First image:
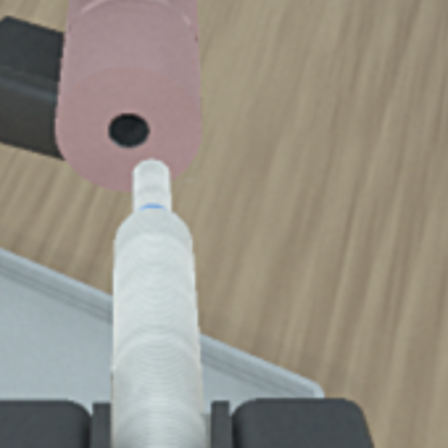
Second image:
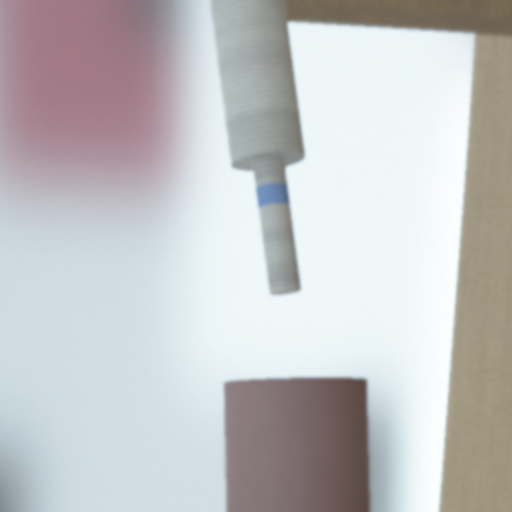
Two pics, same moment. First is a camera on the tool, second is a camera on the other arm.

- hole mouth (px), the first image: (128, 130)
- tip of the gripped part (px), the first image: (151, 175)
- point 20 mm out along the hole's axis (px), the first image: (124, 245)
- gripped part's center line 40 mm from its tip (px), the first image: (158, 418)
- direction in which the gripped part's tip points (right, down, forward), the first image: [-0.03, -0.50, 0.87]
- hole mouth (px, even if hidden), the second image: (295, 380)
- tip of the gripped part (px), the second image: (285, 292)
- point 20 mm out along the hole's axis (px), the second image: (291, 189)
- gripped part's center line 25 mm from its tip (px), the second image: (255, 63)
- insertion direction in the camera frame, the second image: [0.02, 1.00, -0.02]
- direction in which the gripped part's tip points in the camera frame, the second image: [0.13, 0.99, -0.04]
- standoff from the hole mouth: 9 mm
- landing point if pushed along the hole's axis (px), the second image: (287, 382)
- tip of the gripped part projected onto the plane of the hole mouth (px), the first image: (152, 124)
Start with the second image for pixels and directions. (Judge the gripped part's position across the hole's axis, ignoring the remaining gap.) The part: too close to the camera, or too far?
Too far
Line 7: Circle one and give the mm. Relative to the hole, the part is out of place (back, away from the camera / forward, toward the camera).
Back, away from the camera, 2 mm
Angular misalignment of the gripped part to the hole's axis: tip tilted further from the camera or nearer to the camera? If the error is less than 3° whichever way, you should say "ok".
ok
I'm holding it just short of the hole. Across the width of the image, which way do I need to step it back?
To the right.
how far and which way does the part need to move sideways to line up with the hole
1 mm right
